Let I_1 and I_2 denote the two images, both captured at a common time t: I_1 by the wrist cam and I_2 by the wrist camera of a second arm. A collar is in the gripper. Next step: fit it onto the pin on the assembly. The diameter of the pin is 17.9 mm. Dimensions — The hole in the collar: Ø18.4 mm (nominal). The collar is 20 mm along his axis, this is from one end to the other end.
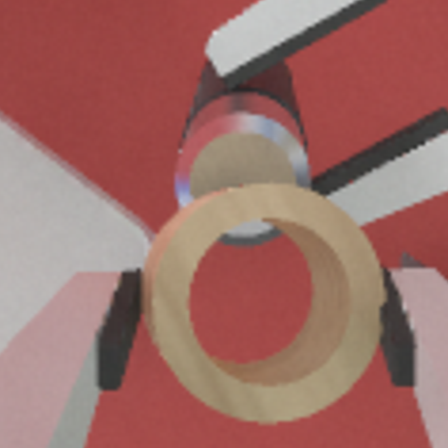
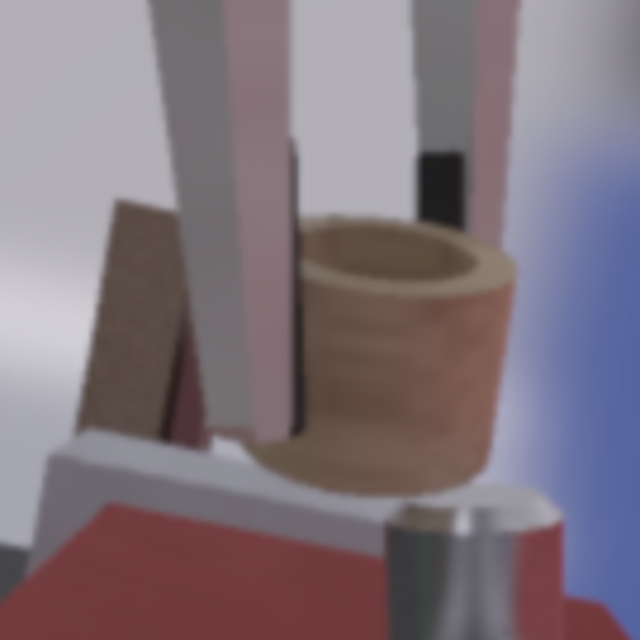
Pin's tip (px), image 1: [242, 184]
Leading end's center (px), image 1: [242, 290]
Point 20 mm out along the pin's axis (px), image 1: [241, 224]
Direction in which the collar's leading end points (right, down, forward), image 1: [-0.14, 0.07, 0.99]
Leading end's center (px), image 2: [364, 443]
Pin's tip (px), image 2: [473, 495]
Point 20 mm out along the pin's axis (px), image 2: [471, 291]
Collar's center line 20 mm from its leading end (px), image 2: [383, 255]
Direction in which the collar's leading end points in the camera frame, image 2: [-0.12, 0.89, 0.45]
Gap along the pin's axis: 4.4 mm
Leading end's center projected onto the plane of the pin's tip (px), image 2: [365, 485]
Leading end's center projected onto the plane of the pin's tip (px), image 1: [243, 279]
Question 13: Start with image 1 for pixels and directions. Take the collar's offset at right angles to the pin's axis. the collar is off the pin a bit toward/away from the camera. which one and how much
away, 12.9 mm
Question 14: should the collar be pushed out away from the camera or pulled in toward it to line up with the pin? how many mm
pulled in toward the camera, 12.9 mm
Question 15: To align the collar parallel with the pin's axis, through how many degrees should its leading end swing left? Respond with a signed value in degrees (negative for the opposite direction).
-9
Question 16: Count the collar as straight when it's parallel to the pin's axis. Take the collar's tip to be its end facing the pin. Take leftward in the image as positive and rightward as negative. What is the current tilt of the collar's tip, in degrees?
9°
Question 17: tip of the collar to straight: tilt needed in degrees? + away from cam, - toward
-15°
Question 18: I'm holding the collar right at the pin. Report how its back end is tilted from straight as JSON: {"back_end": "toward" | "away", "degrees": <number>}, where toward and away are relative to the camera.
{"back_end": "toward", "degrees": 15}
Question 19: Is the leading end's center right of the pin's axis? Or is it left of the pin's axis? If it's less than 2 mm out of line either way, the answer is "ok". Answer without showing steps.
ok
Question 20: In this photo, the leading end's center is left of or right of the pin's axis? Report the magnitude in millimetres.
Right, 0.4 mm
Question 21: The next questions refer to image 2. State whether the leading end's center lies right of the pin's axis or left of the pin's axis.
Left
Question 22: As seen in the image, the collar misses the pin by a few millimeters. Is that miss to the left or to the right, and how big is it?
To the left, 11.0 mm
